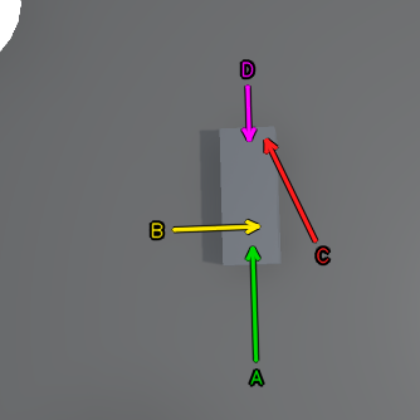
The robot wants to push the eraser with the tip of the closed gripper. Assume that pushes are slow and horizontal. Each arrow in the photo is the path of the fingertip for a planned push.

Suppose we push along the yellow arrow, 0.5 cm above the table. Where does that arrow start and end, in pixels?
From (174, 229) to (257, 226)

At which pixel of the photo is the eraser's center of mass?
(250, 197)

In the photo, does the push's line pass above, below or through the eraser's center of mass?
Below it

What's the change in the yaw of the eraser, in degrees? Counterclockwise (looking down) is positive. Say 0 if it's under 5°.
34
